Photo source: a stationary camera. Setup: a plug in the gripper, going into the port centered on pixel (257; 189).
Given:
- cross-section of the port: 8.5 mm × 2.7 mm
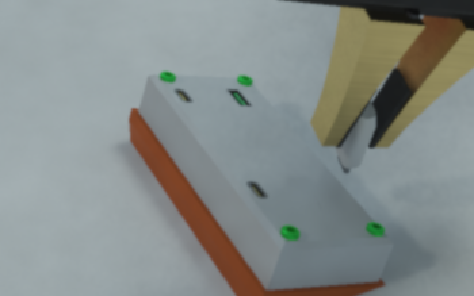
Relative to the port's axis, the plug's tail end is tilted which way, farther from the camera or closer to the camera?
Closer
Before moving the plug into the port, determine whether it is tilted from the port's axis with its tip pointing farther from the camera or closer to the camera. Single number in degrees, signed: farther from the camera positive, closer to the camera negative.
29
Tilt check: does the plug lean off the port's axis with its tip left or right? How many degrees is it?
1° right
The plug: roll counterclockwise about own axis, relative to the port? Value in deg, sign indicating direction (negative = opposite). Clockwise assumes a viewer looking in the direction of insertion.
-1
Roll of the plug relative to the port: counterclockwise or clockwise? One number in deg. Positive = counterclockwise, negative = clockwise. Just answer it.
-1
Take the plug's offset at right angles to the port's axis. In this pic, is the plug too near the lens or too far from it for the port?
Too far
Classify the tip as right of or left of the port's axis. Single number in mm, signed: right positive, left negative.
26
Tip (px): (343, 164)
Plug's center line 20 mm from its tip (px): (354, 134)
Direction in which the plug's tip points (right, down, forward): [-0.18, 0.55, 0.82]
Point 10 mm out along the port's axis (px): (265, 165)
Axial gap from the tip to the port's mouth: 4 mm
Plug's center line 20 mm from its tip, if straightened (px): (361, 118)
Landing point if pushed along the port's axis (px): (340, 172)
